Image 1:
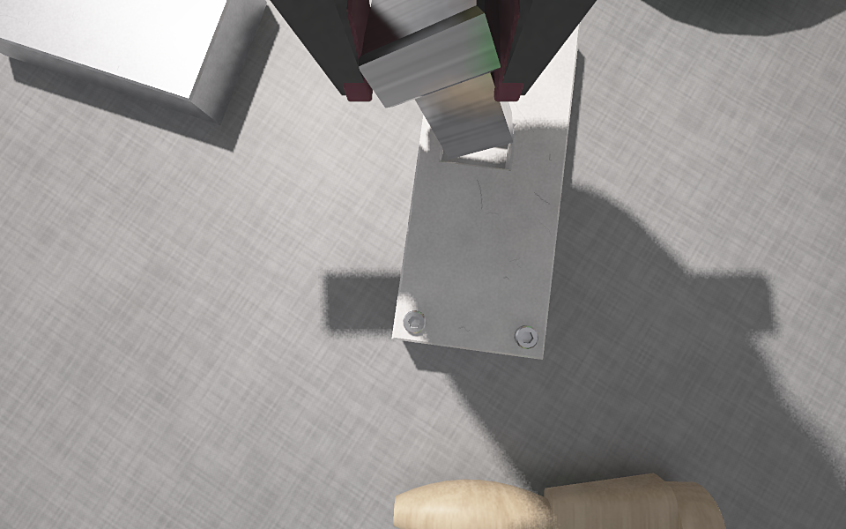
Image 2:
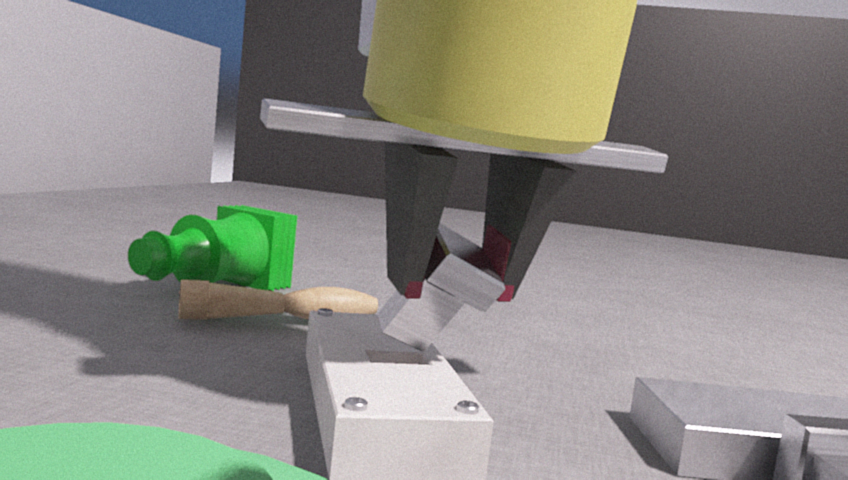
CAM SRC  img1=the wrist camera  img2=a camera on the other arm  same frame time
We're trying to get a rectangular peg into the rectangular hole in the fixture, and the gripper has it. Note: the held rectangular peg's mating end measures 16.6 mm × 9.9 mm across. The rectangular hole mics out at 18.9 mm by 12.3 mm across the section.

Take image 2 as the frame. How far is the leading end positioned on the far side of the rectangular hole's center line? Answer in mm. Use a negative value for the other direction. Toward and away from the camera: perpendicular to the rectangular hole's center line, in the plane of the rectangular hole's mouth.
2
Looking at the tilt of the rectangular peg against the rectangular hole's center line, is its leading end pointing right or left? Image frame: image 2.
Left
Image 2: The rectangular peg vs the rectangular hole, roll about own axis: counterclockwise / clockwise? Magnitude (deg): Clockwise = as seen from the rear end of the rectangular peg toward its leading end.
Counterclockwise, 8.8°
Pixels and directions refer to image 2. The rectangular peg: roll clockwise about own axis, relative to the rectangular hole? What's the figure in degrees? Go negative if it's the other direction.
-8.8
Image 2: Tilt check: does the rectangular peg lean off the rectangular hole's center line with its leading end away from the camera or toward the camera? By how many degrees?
Away, 12.4°
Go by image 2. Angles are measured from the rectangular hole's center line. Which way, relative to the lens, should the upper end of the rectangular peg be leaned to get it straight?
Away from the lens
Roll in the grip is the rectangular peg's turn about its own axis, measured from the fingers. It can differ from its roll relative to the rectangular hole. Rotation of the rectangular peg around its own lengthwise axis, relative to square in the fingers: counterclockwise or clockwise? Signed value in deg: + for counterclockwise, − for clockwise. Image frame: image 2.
-3.7
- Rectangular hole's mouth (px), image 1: (477, 142)
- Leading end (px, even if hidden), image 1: (480, 137)
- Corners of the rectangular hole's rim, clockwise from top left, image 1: (447, 117), (514, 125), (509, 168), (441, 159)
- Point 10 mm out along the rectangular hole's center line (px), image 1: (483, 125)
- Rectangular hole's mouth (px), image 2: (398, 357)
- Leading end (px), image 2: (399, 333)
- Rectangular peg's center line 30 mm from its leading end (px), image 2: (456, 264)
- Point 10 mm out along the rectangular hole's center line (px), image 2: (401, 327)
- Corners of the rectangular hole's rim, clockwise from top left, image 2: (366, 350), (423, 353), (431, 364), (371, 362)
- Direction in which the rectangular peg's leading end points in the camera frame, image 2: [-0.60, 0.75, 0.28]
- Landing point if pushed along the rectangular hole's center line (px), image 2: (397, 355)
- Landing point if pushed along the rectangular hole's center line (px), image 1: (477, 149)
